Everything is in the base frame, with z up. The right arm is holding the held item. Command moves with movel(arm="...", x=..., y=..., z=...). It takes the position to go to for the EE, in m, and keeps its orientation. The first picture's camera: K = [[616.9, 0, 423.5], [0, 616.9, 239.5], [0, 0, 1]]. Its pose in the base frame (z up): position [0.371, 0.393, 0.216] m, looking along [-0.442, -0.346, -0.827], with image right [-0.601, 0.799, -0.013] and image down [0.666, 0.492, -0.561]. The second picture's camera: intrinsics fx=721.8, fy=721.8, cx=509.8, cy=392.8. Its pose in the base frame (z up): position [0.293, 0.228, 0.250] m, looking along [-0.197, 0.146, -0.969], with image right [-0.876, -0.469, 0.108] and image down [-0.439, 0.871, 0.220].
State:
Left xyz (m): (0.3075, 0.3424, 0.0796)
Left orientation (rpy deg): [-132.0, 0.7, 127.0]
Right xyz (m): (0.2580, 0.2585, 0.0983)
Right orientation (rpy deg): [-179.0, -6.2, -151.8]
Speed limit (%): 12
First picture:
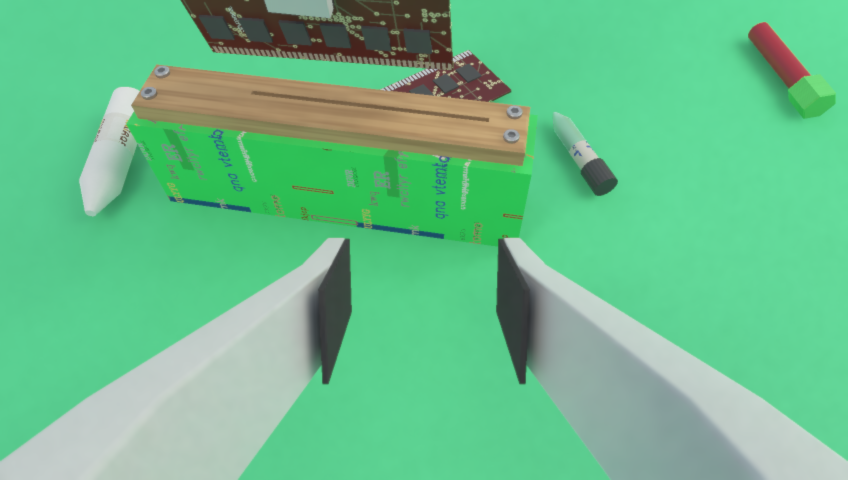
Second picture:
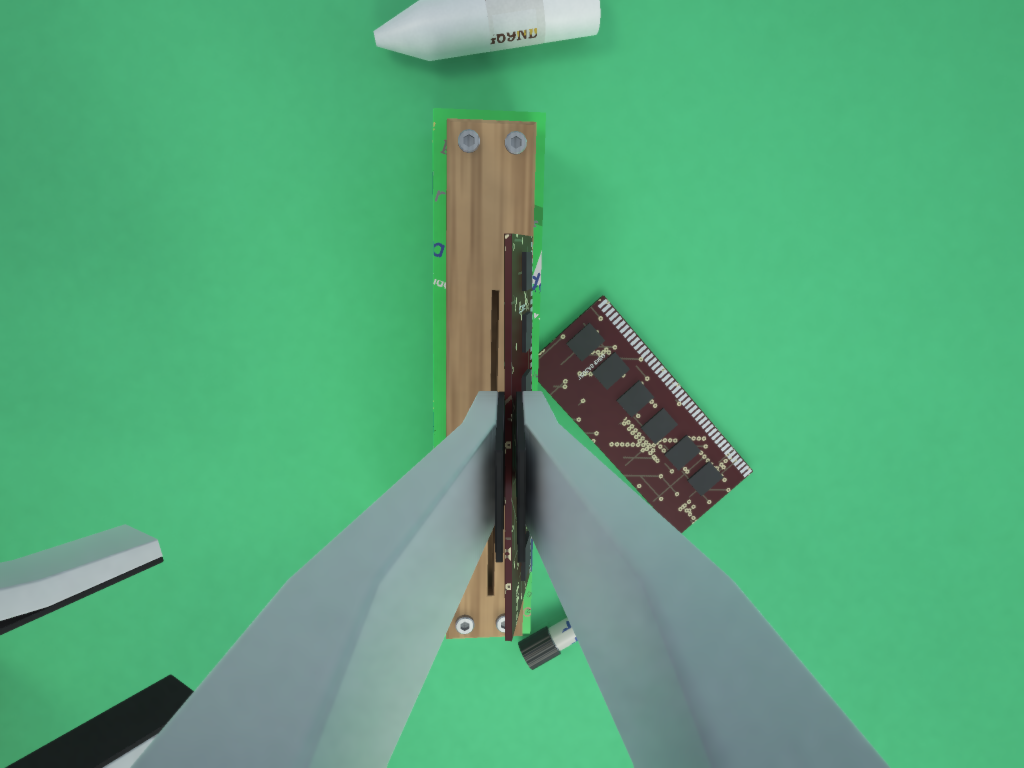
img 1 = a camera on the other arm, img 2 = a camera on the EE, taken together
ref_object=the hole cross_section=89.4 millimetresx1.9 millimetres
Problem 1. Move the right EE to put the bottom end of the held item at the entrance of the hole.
movel(arm="right", x=0.2586, y=0.2751, z=0.0858)
